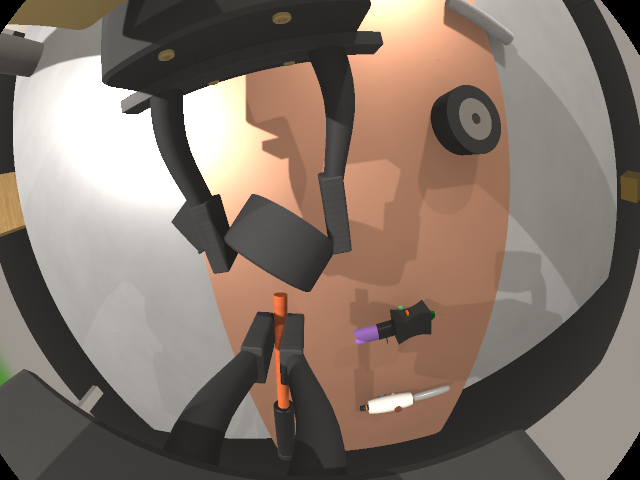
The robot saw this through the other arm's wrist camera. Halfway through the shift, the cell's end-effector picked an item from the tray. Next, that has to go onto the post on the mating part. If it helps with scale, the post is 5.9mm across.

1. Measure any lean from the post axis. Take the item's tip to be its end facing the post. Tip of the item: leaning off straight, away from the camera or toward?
Toward

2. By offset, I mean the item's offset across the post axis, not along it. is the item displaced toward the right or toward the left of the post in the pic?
toward the left

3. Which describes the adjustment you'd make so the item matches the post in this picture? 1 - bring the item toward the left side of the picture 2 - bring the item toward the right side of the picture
2

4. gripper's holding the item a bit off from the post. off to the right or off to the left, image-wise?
to the left

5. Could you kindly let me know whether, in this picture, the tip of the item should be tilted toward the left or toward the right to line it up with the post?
The tip should be tilted toward the right.
